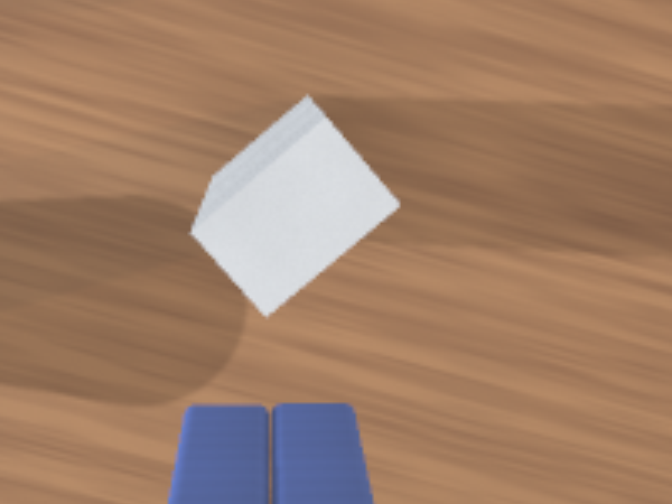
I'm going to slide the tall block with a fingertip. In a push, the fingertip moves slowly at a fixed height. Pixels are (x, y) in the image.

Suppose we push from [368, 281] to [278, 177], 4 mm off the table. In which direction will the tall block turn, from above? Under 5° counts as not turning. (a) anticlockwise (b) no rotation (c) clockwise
c
